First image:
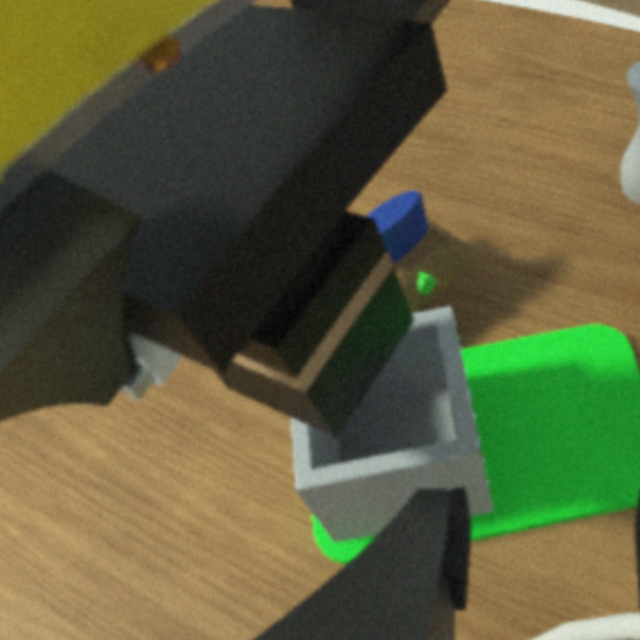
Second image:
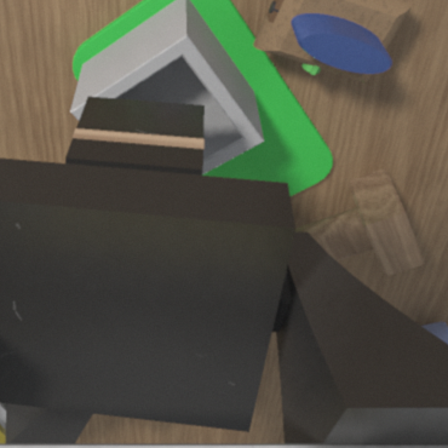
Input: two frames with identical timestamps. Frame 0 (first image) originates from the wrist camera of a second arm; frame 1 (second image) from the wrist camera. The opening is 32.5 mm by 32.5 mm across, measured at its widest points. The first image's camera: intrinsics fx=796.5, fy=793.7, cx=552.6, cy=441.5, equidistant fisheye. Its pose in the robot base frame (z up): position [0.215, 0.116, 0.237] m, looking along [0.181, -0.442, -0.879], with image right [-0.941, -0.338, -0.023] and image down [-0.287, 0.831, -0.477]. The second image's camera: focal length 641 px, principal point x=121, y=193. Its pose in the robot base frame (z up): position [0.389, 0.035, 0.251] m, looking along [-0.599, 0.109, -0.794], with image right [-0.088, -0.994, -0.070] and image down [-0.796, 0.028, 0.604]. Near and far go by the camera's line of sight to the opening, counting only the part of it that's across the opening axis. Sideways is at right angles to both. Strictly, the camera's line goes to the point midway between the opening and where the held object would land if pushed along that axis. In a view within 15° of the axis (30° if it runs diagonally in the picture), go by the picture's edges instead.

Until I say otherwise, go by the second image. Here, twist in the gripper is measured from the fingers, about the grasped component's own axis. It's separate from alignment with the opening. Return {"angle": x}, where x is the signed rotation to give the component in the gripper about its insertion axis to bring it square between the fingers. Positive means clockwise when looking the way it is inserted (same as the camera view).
{"angle": -1.6}
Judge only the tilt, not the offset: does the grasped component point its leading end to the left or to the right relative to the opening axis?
right
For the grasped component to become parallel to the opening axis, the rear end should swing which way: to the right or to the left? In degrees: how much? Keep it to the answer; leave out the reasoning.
2.8° right
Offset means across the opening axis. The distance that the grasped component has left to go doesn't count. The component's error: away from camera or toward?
Toward the camera.
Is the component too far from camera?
No
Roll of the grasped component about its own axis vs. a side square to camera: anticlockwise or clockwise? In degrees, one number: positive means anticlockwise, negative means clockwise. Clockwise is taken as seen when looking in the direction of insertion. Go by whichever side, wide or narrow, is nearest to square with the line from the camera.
6.0
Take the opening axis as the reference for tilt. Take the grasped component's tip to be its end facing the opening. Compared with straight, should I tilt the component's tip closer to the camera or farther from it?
Closer to the camera.
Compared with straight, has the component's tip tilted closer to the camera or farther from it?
Farther from the camera.
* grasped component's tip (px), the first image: x=321, y=358
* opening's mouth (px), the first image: x=376, y=391
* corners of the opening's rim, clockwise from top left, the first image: x=305, y=350, x=435, y=323, x=456, y=438, x=313, y=467
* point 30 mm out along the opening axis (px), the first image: x=345, y=312
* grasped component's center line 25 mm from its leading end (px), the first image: x=277, y=284
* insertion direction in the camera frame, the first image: [0.02, 0.48, 0.88]
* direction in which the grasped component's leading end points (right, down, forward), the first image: [0.09, 0.46, 0.89]
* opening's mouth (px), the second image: x=167, y=127
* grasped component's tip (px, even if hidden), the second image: x=143, y=148
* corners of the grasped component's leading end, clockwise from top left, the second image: x=91, y=96, x=201, y=105, x=191, y=196, x=91, y=187
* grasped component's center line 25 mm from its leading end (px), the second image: x=134, y=200
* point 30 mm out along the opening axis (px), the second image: x=166, y=186
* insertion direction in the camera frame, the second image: [0.07, -0.60, 0.79]
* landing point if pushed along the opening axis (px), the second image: x=146, y=111
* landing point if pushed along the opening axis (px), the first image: x=344, y=406
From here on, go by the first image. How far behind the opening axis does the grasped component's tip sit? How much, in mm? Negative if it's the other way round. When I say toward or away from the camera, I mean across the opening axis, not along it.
-0.1
